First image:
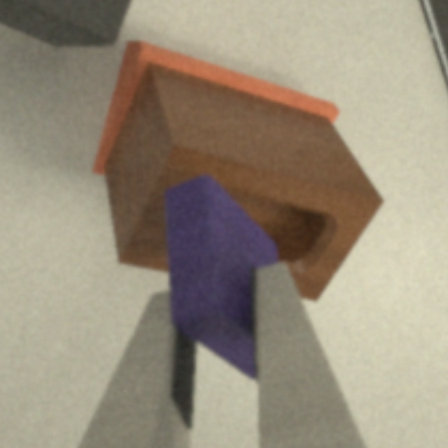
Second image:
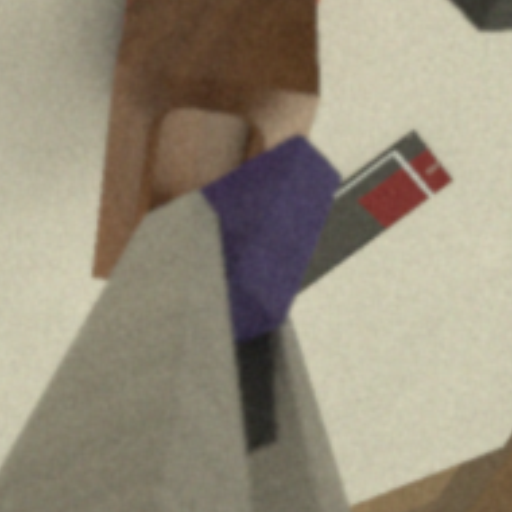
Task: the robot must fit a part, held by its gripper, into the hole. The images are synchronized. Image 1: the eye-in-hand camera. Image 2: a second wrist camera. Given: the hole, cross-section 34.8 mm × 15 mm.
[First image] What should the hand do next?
Swing the part's tail end 11° right and 13° closer to the camera, pivoting on its leading end. Roll it 34° counterclockwise, as seen from its tail end. Shift the part 4.9 mm right and 15.2 mm farther from the camera. Then guide it straight in.
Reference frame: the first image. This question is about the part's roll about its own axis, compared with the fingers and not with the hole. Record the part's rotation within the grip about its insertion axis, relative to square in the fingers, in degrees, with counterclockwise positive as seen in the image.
+13°
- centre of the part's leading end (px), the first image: (222, 217)
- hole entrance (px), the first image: (253, 231)
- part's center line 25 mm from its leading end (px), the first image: (235, 335)
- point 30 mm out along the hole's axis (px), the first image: (294, 334)
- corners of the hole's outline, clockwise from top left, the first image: (195, 187), (335, 222), (304, 270), (168, 242)
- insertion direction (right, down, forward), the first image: [-0.19, -0.56, 0.80]
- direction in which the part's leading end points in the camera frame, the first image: [-0.07, -0.78, 0.63]
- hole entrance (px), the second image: (195, 196)
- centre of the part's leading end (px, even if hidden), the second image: (255, 189)
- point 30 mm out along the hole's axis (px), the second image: (176, 353)
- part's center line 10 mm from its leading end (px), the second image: (232, 235)
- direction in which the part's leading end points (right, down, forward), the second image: [0.35, -0.52, 0.78]
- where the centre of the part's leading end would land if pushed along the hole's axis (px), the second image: (257, 145)
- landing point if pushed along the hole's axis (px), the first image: (212, 189)
